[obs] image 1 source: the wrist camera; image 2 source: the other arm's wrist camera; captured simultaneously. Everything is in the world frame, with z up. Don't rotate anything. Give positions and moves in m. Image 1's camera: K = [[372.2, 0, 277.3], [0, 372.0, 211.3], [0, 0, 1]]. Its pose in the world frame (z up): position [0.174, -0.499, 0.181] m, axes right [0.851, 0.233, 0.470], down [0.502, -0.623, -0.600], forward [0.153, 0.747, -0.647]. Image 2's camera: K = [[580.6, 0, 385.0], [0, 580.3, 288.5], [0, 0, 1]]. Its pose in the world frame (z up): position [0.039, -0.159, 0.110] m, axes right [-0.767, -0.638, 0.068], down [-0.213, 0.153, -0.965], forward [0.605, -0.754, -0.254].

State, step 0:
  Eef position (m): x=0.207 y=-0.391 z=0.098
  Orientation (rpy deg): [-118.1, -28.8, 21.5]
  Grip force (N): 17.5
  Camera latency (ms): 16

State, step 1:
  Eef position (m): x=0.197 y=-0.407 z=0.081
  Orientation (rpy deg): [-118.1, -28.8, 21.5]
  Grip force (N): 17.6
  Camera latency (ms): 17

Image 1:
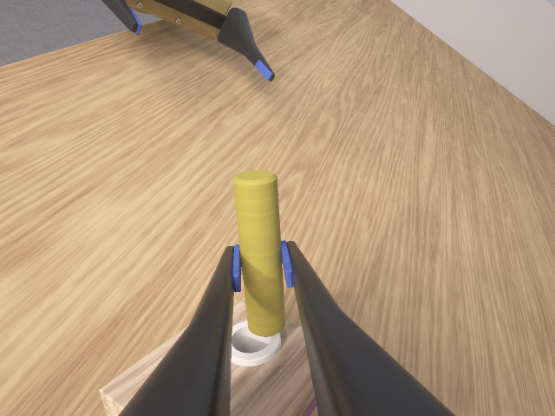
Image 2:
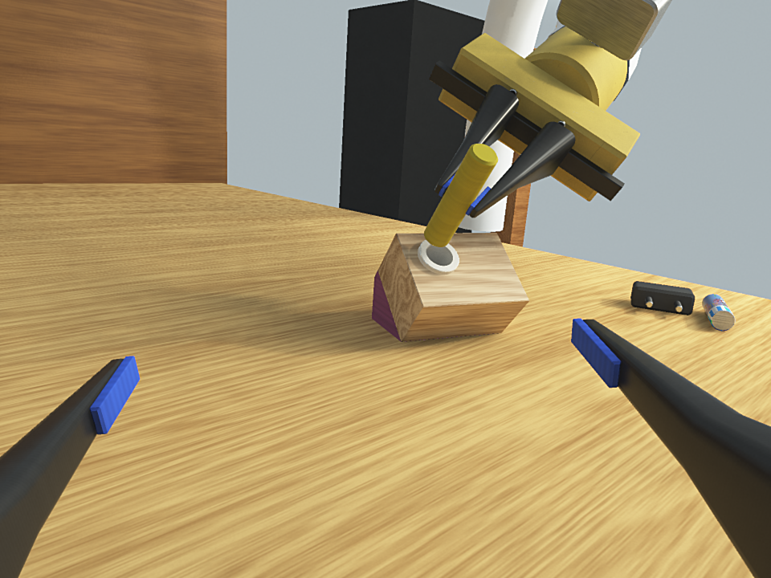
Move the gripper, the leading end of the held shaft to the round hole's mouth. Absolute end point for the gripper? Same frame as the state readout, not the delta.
x=0.195 y=-0.410 z=0.072

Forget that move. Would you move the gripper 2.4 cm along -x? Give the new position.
x=0.173 y=-0.407 z=0.081

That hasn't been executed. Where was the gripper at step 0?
x=0.207 y=-0.391 z=0.098
